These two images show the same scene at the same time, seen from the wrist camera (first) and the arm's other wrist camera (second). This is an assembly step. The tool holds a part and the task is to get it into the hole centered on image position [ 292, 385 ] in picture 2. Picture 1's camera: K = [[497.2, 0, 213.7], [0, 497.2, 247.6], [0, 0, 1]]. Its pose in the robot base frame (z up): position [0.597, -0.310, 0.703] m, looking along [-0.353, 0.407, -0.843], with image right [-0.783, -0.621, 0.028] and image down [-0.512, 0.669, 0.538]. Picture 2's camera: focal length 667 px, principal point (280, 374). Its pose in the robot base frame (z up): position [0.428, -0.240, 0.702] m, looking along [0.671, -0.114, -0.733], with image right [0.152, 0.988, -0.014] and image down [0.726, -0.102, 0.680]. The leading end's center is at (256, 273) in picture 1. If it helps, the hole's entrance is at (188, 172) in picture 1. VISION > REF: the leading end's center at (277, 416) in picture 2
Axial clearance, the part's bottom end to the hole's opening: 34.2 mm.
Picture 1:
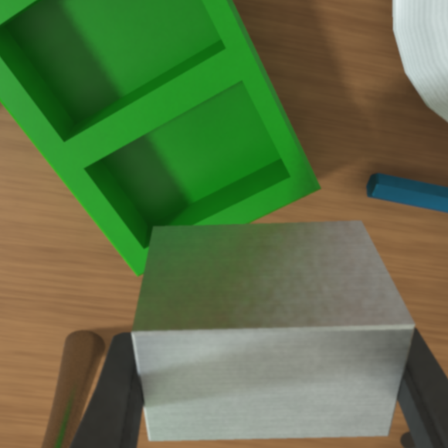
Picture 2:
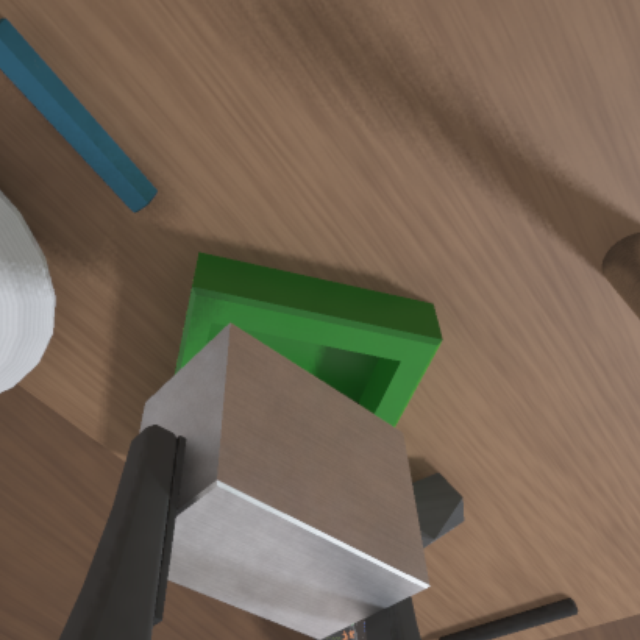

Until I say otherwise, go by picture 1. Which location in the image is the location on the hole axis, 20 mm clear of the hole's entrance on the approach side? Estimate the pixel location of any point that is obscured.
(187, 202)
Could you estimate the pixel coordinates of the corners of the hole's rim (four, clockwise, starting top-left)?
(83, 168), (241, 80), (290, 176), (143, 249)
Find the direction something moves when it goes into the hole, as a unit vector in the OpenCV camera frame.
[-0.03, -0.54, 0.84]
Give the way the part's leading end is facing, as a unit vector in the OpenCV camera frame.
[0.00, -0.53, 0.85]
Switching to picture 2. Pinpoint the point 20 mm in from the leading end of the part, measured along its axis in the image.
(277, 487)
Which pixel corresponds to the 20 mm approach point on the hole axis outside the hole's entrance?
(292, 436)
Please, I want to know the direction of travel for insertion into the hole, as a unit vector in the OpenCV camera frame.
[0.01, -0.68, 0.73]
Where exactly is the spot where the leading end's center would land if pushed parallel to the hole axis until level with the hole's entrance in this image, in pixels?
(279, 324)
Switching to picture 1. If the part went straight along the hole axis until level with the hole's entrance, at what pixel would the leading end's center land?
(245, 212)
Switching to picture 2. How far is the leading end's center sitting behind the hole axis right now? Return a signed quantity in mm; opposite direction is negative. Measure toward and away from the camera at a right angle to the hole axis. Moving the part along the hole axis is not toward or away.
-22.6
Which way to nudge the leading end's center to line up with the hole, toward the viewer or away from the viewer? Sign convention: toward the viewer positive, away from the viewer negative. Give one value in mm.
-22.6
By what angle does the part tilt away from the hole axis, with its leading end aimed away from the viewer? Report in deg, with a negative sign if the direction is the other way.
-1
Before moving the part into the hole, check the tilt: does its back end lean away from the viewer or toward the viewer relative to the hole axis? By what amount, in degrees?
1 degree away
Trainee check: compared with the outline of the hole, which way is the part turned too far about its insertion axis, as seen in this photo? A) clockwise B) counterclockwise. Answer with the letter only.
A
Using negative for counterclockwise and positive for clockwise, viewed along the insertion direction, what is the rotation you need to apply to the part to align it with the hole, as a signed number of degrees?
-27°
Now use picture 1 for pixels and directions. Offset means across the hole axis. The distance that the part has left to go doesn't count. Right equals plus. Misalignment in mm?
17.1 mm
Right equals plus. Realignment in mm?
-17.1 mm
